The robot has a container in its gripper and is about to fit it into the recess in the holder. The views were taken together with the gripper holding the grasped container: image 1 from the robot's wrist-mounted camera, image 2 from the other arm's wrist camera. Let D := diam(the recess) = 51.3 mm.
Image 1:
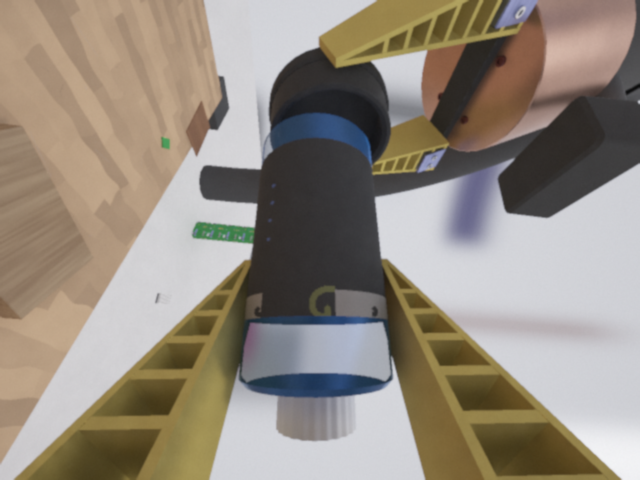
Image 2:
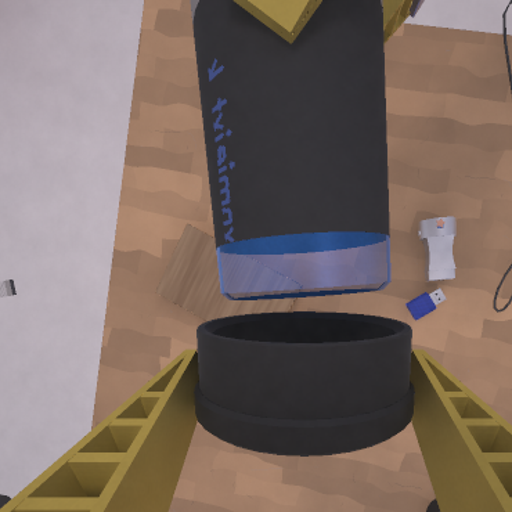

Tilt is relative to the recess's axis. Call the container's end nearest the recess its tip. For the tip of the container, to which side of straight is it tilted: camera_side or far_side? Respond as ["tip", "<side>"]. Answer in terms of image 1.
["tip", "camera_side"]

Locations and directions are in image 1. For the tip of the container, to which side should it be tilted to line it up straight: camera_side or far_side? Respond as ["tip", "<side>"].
["tip", "far_side"]

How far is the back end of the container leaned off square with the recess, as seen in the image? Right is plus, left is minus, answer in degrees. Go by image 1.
-2°

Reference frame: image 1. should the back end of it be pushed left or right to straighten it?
right

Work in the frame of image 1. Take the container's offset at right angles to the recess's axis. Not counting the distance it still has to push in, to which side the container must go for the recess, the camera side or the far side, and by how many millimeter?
To the far side, 1 mm.

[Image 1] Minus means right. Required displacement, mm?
-7 mm

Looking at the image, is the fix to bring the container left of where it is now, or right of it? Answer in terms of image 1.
The fix is to bring it right.
